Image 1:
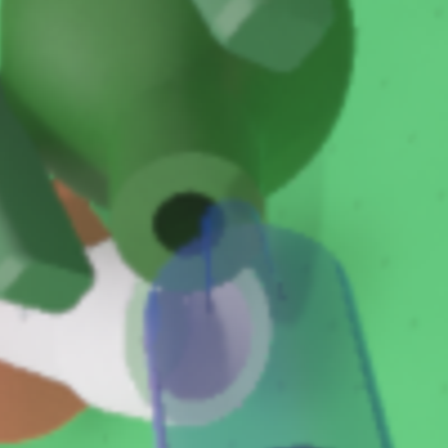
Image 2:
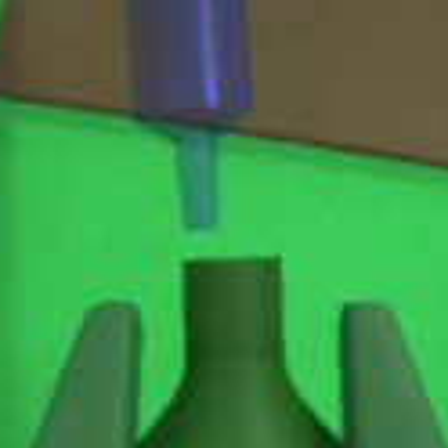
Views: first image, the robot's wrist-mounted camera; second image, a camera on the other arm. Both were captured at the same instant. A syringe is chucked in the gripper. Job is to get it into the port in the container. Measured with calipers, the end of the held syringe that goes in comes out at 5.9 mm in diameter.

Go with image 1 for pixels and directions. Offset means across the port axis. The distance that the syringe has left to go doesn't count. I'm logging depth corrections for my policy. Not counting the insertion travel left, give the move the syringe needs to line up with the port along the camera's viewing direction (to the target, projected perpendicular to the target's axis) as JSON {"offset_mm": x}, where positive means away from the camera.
{"offset_mm": 1.9}
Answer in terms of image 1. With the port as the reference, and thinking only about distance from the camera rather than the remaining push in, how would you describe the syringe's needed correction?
Further from the camera
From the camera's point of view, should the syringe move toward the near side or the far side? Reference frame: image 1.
Toward the far side.
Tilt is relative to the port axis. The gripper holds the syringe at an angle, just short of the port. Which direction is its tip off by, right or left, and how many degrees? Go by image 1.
Left, 2 degrees
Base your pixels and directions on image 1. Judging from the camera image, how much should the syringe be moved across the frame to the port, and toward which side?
3.5 mm toward the left
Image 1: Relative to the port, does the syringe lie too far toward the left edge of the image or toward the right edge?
It lies too far toward the right edge.
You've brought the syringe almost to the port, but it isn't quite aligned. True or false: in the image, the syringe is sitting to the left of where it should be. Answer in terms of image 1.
False
